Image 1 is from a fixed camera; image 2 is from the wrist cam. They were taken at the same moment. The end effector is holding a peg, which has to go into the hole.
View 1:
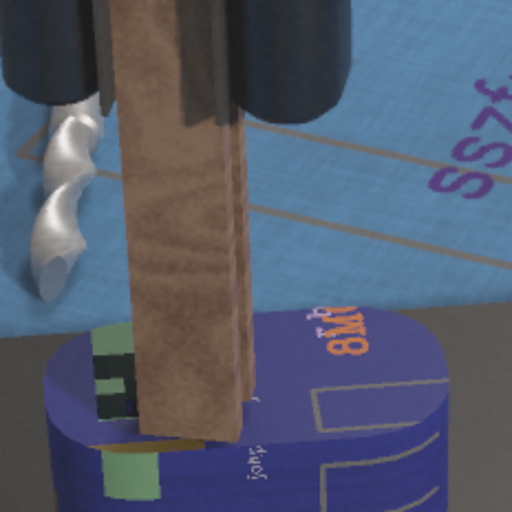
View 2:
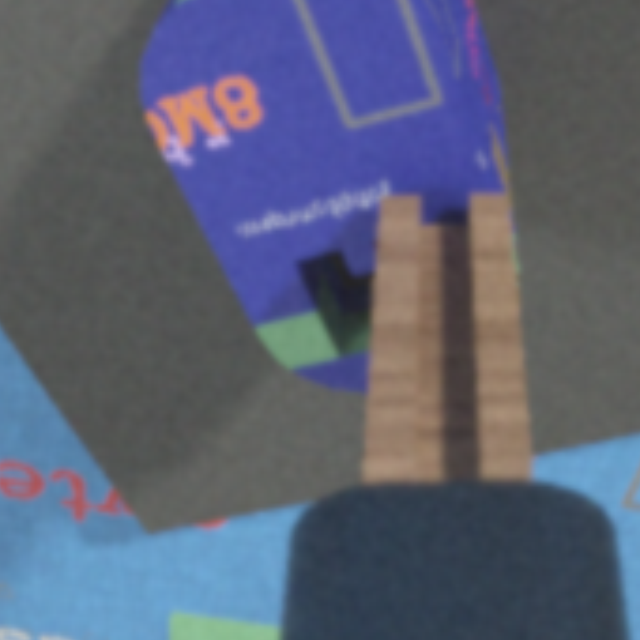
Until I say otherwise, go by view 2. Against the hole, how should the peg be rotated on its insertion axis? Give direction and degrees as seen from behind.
Anticlockwise 16°

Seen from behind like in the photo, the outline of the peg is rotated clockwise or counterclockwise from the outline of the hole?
clockwise

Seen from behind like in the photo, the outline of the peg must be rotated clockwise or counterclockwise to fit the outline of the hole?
counterclockwise

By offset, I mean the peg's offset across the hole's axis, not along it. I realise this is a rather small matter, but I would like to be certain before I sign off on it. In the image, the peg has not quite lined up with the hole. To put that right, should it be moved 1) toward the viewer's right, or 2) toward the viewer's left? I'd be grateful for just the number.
2

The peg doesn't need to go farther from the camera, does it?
Yes, it does.

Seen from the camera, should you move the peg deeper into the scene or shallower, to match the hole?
Deeper
